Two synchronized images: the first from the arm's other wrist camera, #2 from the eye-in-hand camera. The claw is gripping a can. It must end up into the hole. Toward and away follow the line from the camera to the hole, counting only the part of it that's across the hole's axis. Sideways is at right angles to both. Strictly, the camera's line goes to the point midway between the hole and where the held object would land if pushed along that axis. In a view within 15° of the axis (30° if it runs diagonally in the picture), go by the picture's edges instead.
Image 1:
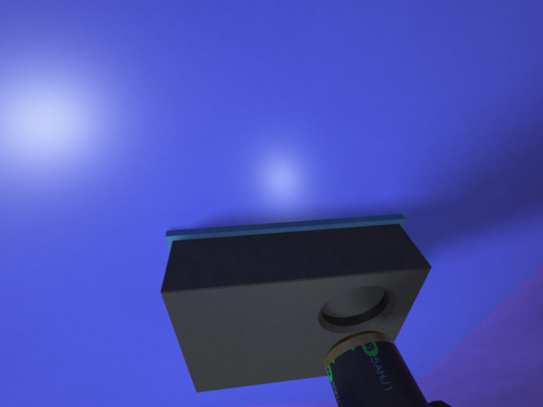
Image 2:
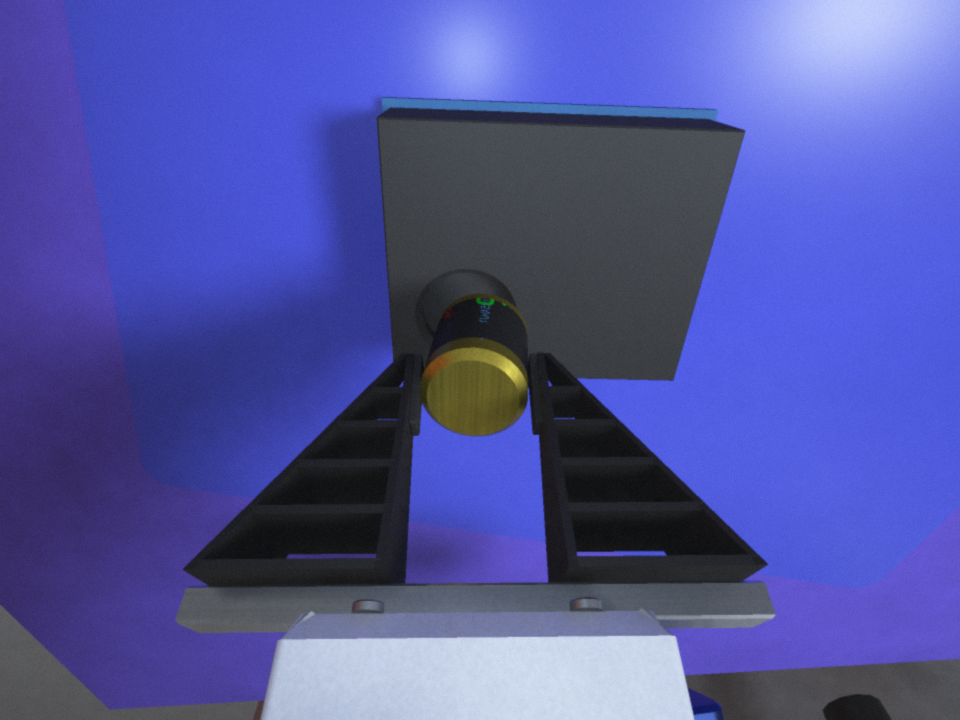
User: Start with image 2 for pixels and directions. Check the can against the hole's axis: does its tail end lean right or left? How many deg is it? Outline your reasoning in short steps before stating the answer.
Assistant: Leading end at [482, 331]
30 mm back along its center line: [473, 393]
If it were straight, that would be at [484, 394]
The difference has a component of 10.5 px left
At about 4.34 px/mm, that's 10.5 / 4.34 = 2.4 mm
Its tail end leans asin(2.4 / 30) = 5° that way, so its leading end points right
So: Left, 5°
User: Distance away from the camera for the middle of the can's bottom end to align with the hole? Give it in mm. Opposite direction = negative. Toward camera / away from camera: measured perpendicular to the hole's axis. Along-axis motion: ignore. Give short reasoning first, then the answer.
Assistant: Image 2: leading end at [482, 331], hole at [466, 316]
Image 1: leading end at [355, 347], hole at [357, 311]
Let g be the gap along the axis, d the offset away from image 2's camera, and s the offset to the right in image 2
s ≈ 4.9 mm
In image 2 it looks 3.9 mm out along the axis: 0.46 g + 0.89 d - 0.03 s = 3.9
In image 1 it looks 10.9 mm out along the axis: 0.87 g - 0.45 d - 0.18 s = 10.9
Solving: g = 12.5 mm, d = -1.9 mm
So: 1.9
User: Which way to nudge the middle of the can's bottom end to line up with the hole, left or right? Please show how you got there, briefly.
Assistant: Leading end at [482, 331], hole at [466, 316]
Gap along the axis ≈ 12.5 mm
Pushed straight in, it lands at [482, 311]
Its miss has a component of 16.1 px right
Scale that way ≈ 3.29 px/mm
Offset = 16.1 / 3.29 = 4.9 mm
So: Left
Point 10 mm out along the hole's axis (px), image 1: [367, 336]
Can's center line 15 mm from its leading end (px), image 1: [376, 394]
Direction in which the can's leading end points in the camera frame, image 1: [-0.20, -0.58, 0.79]
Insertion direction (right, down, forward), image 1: [-0.12, -0.58, 0.81]
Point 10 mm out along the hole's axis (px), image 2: [465, 332]
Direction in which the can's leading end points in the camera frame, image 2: [0.07, -0.52, 0.85]
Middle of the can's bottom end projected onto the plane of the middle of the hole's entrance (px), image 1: [344, 315]
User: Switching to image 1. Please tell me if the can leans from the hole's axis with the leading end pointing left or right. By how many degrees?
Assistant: Left, 4°
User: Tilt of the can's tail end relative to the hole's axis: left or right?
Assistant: Right
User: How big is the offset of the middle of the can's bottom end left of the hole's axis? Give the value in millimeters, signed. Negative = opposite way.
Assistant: 5.2
